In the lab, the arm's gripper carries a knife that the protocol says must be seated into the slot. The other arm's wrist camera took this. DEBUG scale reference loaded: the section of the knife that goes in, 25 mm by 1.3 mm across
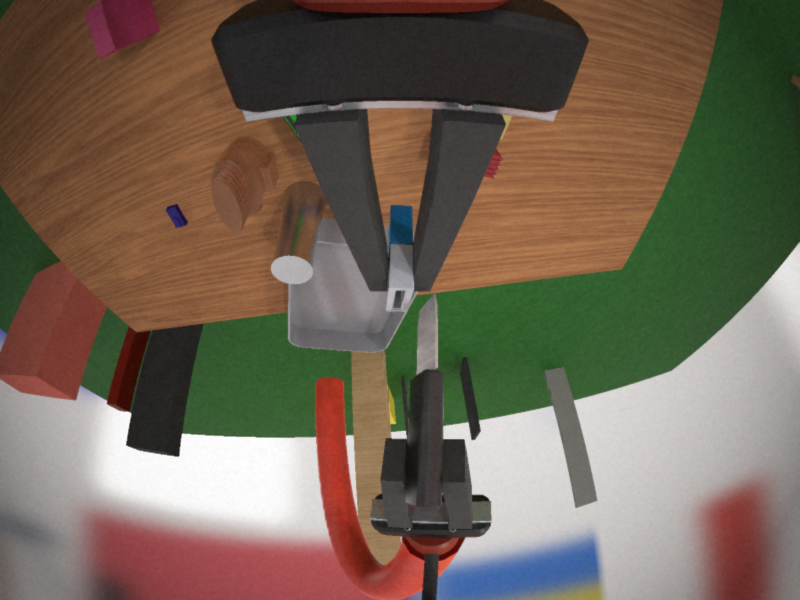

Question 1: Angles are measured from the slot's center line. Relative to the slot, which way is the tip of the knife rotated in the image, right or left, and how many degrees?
Right, 2 degrees
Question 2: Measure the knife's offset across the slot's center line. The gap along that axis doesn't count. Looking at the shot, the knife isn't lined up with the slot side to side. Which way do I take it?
Left
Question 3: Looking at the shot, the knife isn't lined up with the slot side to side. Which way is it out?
Right
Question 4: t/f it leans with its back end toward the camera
true
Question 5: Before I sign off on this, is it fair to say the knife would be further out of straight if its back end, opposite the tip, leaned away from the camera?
No
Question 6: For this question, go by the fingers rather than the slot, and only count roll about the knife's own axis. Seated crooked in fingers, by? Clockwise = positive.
+25°
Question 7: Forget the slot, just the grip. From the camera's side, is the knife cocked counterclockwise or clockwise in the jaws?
clockwise
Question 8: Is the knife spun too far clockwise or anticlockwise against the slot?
clockwise
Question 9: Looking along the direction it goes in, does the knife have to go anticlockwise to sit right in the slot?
Yes
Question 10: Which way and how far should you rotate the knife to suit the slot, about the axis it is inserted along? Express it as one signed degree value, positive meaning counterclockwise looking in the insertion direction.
+13°
